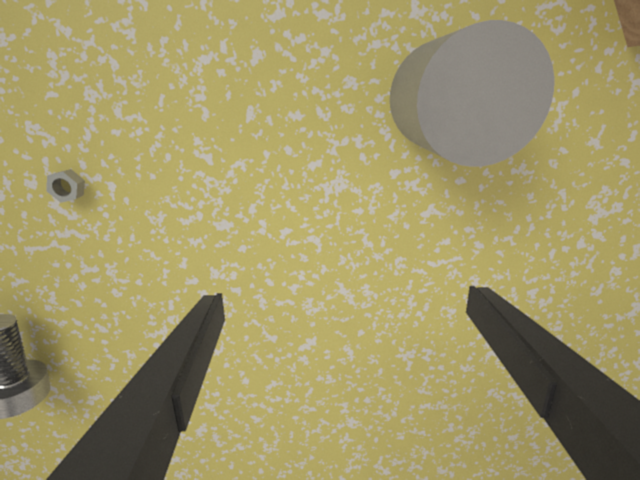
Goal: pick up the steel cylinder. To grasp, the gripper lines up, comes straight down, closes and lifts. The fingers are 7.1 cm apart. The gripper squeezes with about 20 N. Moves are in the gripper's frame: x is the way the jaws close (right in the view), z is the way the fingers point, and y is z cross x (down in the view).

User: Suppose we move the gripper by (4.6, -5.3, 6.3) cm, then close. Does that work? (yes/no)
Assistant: yes

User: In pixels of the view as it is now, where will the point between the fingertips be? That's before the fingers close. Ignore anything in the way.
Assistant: (448, 100)

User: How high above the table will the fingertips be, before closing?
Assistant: 1.9 cm

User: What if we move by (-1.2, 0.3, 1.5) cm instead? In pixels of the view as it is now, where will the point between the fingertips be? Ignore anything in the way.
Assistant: (305, 288)

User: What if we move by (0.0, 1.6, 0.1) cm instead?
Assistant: (345, 347)

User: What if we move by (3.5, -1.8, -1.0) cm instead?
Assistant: (490, 257)

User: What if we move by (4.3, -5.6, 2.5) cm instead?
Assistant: (483, 95)

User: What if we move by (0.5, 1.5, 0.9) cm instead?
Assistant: (357, 328)

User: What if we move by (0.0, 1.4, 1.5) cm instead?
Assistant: (341, 315)
